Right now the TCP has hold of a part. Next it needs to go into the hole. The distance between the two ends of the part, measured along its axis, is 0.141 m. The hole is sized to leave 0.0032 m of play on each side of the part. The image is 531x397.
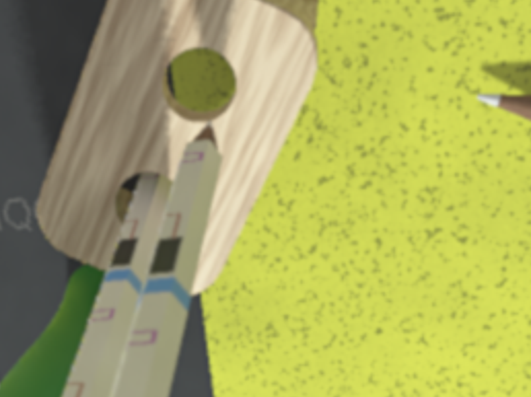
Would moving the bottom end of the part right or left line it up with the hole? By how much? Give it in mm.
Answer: Left, 4.1 mm
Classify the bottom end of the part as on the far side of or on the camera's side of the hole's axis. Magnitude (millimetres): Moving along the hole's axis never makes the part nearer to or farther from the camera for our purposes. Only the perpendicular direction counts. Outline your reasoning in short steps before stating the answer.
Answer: Leading end at [210, 123], hole at [199, 85]
Gap along the axis ≈ 2.3 mm
Pushed straight in, it lands at [211, 119]
Its miss has a component of 29.0 px away from the camera
Scale that way ≈ 5.03 px/mm
Offset = 29.0 / 5.03 = 5.8 mm
So: Far side, 5.8 mm
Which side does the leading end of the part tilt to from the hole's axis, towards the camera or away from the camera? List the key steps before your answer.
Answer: If it were straight, the part would be seen about 21° from end-on
It's seen about 23° from end-on
Its rear end leans 23 - 21 = 2° away from the camera, so its leading end points towards the camera
So: Towards
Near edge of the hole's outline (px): [209, 48]
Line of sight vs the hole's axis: 19°
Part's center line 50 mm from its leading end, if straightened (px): [182, 230]
